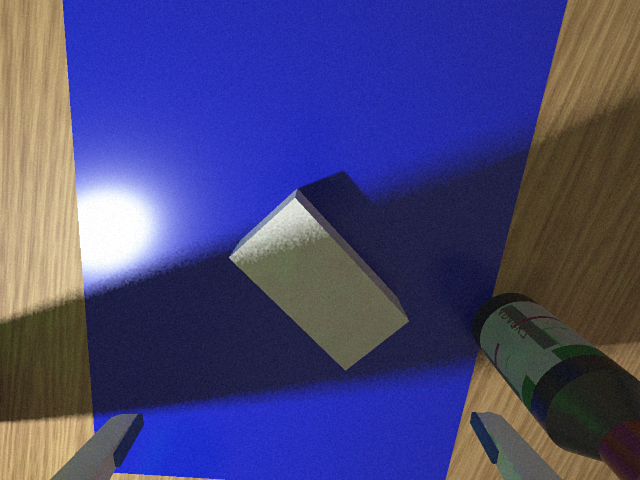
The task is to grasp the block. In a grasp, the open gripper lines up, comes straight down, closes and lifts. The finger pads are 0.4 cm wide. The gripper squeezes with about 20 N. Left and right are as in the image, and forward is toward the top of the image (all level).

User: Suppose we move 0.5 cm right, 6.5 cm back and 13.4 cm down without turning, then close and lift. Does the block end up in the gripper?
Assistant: No.

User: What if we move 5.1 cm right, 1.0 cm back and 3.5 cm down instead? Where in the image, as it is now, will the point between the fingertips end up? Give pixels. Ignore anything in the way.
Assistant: (431, 373)

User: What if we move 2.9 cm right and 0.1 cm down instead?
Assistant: (399, 414)

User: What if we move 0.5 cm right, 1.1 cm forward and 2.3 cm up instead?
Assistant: (326, 447)

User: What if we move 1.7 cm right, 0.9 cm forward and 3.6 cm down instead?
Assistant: (352, 333)
